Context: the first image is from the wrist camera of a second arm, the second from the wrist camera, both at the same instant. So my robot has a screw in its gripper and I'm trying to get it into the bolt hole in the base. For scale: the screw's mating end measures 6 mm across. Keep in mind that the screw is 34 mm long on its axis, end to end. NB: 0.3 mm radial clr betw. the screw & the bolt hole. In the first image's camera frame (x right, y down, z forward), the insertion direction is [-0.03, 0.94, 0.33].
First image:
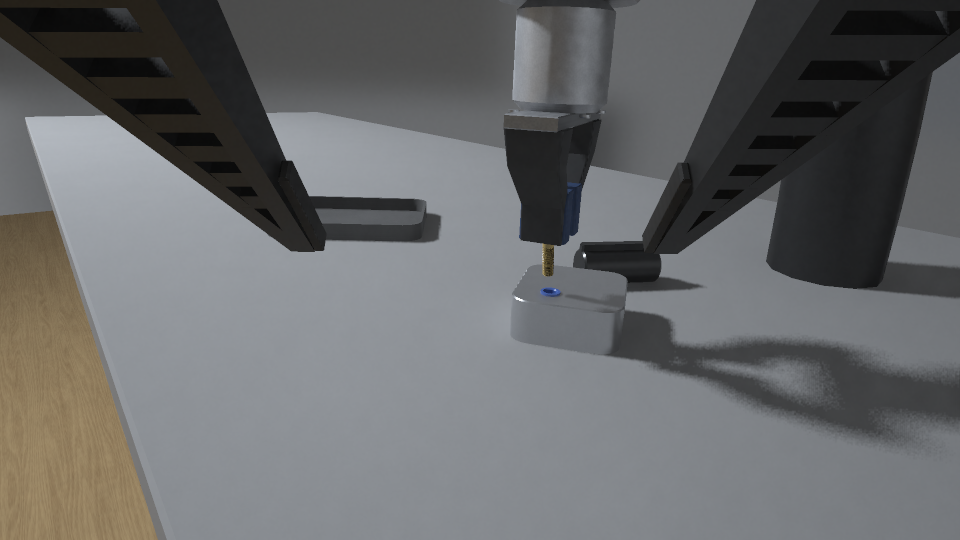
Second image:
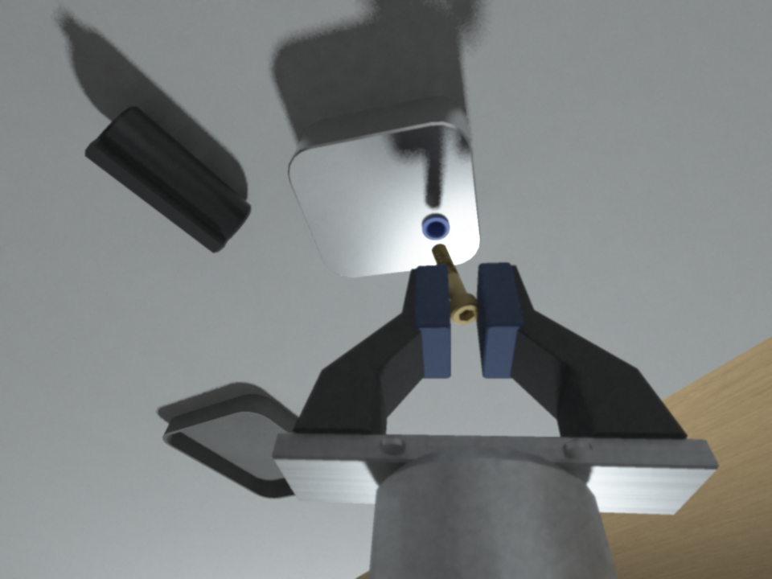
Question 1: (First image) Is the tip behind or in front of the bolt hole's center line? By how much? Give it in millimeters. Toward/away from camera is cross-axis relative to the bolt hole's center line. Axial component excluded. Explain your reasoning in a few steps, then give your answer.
The first image: tip at [548, 273], bolt hole at [550, 291]
The second image: tip at [438, 249], bolt hole at [436, 229]
Let g be the gap along the axis, d the offset away from the first image's camera, and s the offset to the right in the first image
s ≈ -2.0 mm
In the first image it looks 8.9 mm out along the axis: 0.93 g + 0.36 d = 8.9
In the second image it looks 0.8 mm across the axis (right is positive): -0.97 d - 0.25 s = 0.8
Solving: g = 9.7 mm, d = -0.3 mm
Answer: In front, 0.3 mm
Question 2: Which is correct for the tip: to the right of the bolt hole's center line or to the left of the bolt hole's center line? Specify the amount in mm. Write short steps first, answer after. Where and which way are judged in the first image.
Tip at [548, 273], bolt hole at [550, 291]
Gap along the axis ≈ 9.6 mm
Pushed straight in, it lands at [546, 290]
Its miss has a component of 3.8 px to the left
Scale that way ≈ 1.89 px/mm
Offset = 3.8 / 1.89 = 2.0 mm
Answer: Left, 2.0 mm
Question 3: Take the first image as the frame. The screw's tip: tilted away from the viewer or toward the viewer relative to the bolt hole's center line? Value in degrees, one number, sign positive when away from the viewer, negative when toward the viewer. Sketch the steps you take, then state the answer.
If it were straight, the screw would be seen about 71° from end-on
It's seen about 58° from end-on
Its rear end leans 71 - 58 = 13° toward the viewer, so its tip points away from the viewer
Answer: 13
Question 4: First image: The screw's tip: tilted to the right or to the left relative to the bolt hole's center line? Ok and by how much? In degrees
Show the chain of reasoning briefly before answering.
Tip at [548, 273]
10 mm back along its center line: [548, 257]
If it were straight, that would be at [549, 255]
The difference has a component of 1.1 px to the left
At about 1.93 px/mm, that's 1.1 / 1.93 = 0.6 mm
Its rear end leans asin(0.6 / 10) = 3° that way, so its tip points to the right
Answer: Right, 3 degrees
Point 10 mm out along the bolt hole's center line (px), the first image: [551, 273]
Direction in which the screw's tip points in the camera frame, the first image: [0.05, 0.85, 0.52]
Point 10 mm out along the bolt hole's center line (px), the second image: [436, 246]
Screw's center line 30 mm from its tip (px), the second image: [463, 306]
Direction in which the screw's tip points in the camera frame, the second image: [-0.16, -0.66, 0.74]
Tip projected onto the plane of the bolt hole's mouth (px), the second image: [438, 233]
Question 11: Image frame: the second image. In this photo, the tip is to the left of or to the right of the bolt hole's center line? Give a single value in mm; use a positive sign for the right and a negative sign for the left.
0.8
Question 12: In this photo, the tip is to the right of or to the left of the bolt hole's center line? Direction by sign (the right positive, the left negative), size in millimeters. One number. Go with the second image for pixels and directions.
0.8
